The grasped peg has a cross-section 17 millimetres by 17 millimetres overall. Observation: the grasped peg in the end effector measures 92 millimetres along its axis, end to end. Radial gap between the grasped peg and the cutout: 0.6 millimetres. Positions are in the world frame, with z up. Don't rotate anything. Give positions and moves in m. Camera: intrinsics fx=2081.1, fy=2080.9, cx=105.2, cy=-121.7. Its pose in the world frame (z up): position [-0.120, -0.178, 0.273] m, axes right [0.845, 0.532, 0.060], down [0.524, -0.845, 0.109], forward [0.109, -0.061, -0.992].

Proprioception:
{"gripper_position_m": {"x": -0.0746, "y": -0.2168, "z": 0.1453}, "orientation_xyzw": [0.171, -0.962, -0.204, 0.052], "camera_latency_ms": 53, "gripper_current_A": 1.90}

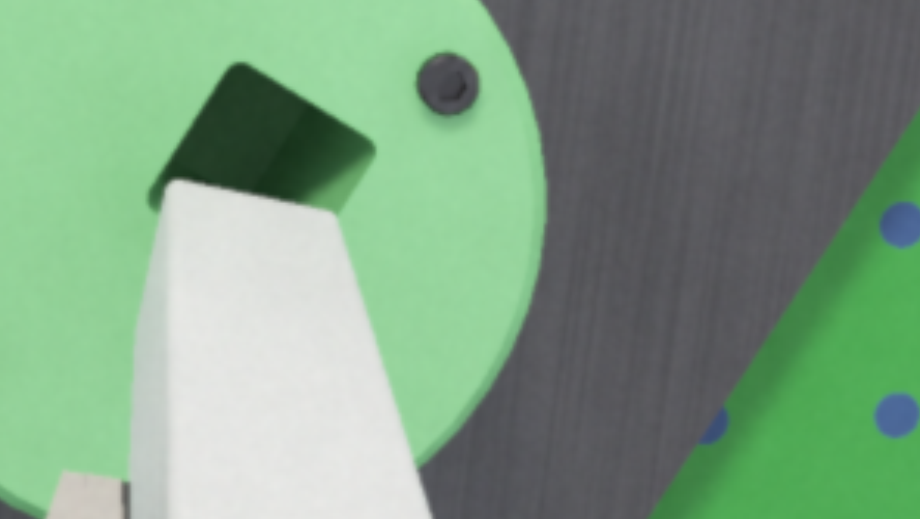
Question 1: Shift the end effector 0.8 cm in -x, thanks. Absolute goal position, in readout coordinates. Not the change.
{"x": -0.0826, "y": -0.2168, "z": 0.1453}
